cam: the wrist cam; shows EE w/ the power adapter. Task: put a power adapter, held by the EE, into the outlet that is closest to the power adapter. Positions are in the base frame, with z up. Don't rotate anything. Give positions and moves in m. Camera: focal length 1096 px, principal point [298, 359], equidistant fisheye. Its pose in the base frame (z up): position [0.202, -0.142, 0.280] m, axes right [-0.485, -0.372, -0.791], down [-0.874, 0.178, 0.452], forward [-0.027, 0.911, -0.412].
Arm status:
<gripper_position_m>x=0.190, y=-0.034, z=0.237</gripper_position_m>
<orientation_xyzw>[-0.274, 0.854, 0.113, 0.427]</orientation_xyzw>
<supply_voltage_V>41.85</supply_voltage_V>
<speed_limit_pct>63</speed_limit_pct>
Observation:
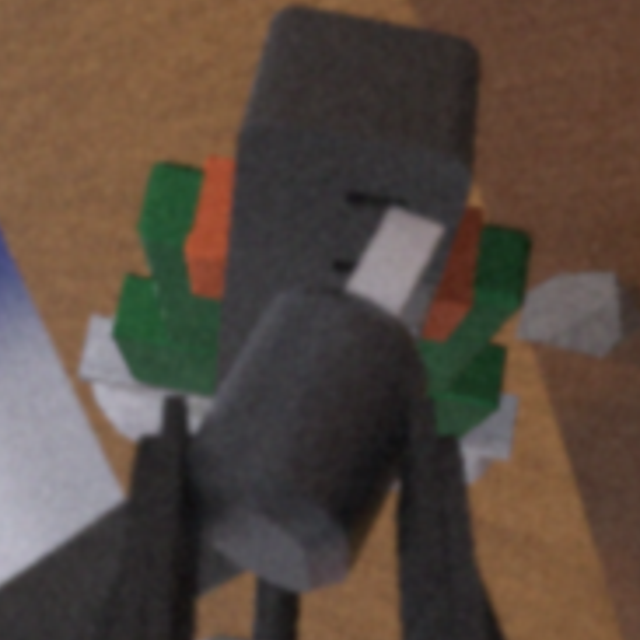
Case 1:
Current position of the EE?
x=0.190, y=-0.034, z=0.237
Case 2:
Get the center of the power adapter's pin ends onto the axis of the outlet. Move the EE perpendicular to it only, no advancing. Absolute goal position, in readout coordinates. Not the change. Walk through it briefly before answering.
Now at x=0.190, y=-0.034, z=0.237
Move by x=0.003, y=0.004, z=0.004
x: 0.190 + 0.003 = 0.193
y: -0.034 + 0.004 = -0.030
z: 0.237 + 0.004 = 0.241
=> x=0.193, y=-0.030, z=0.241
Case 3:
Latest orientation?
[-0.274, 0.854, 0.113, 0.427]
